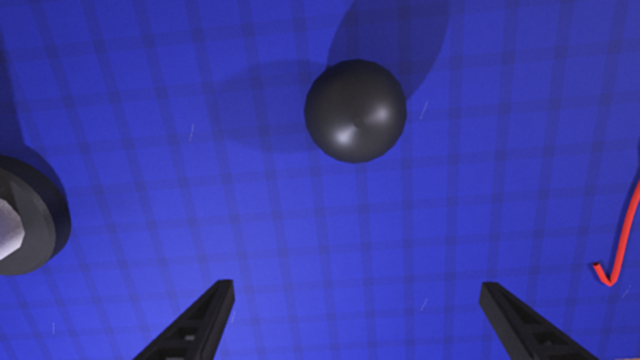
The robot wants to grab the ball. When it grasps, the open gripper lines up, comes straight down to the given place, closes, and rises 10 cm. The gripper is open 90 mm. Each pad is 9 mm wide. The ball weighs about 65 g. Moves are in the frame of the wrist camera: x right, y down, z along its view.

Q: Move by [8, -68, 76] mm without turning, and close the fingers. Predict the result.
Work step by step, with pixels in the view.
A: Open fingertips: [279, 132] and [435, 132]
Their height above the table: 36 mm
Way in: clear.
The fingers overlap it by 22 mm from their tips.
Width at the pads: 54 mm
Once gripped, the pads press on it about 15° from head-on.
Weight: about 65 g
Center of mass: [355, 112], 11 mm horizontally from the middle of where it's gripped
The pads can hold that.
Answer: It's held firmly, and lifts cleanly.
